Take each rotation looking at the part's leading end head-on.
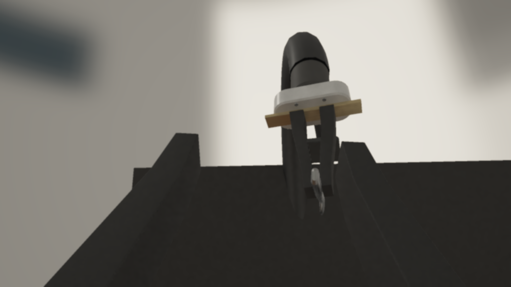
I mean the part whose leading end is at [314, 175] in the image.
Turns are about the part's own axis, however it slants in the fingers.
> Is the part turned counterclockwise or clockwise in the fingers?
clockwise
